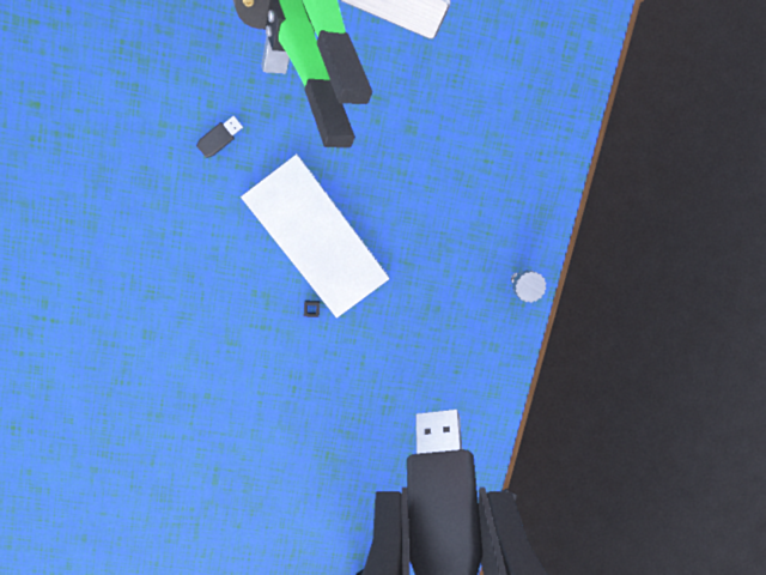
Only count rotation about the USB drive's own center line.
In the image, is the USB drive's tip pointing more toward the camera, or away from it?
Away

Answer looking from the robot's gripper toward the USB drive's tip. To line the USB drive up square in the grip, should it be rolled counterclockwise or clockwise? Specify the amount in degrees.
Clockwise, 15°
